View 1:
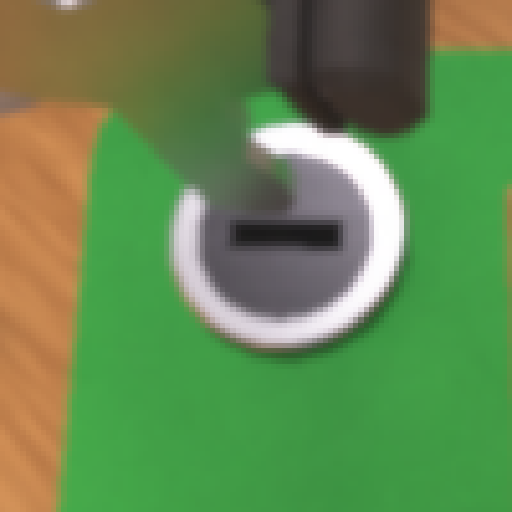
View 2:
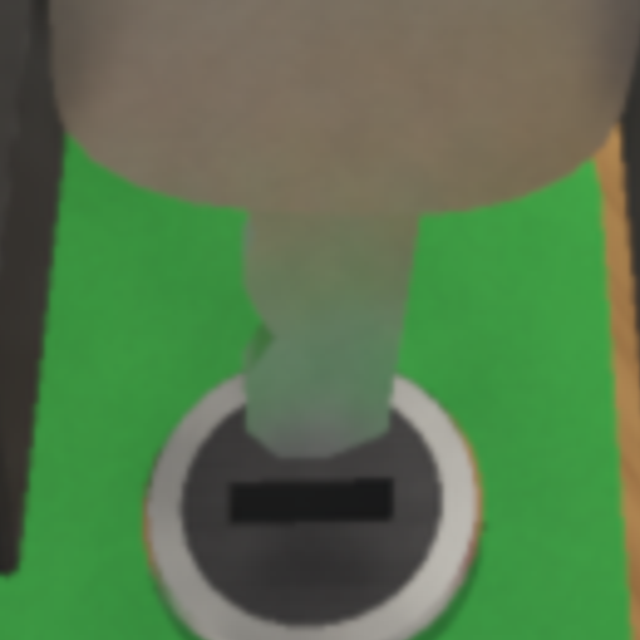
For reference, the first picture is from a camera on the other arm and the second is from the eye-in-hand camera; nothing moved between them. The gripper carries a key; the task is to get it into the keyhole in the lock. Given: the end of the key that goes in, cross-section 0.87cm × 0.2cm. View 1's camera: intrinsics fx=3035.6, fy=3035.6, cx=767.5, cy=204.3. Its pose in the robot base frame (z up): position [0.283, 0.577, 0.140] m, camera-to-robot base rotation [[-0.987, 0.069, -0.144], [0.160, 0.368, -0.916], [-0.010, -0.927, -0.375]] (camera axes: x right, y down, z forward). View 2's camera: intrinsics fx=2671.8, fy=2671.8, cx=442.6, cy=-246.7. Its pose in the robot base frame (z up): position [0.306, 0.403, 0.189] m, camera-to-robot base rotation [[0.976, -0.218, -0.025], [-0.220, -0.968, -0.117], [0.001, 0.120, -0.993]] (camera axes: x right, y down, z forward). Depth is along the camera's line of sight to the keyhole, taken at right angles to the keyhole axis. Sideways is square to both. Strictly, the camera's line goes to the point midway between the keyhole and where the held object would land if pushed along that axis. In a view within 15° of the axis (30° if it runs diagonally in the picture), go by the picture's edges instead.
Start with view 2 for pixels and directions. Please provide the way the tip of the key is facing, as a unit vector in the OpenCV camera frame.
[-0.09, 0.66, 0.74]

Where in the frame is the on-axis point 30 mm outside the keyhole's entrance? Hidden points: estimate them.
(276, 210)

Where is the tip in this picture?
(302, 439)

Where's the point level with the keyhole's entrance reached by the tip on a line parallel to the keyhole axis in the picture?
(309, 503)

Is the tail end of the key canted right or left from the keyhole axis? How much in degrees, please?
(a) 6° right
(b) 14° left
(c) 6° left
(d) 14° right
a

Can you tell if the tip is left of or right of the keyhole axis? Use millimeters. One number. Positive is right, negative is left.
-0.1

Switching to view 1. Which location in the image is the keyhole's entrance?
(286, 234)

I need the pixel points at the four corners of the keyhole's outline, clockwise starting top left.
(230, 219), (344, 219), (342, 249), (228, 249)

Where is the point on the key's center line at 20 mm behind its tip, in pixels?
(189, 111)

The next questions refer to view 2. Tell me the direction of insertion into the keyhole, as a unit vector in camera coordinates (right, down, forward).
[0.02, 0.67, 0.74]

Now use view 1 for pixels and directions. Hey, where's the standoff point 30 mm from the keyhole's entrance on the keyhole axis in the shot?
(209, 101)

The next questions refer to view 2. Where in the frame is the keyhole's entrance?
(311, 501)

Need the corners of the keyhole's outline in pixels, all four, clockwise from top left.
(230, 482), (394, 478), (394, 520), (228, 525)

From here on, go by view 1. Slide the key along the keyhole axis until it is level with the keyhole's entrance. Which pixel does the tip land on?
(288, 233)

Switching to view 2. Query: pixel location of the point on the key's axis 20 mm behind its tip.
(322, 243)

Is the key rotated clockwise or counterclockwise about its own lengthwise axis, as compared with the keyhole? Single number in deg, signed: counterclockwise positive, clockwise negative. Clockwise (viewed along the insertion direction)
0

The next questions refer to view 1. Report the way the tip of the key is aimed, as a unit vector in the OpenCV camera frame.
[0.14, 0.33, 0.93]

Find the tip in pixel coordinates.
(270, 202)
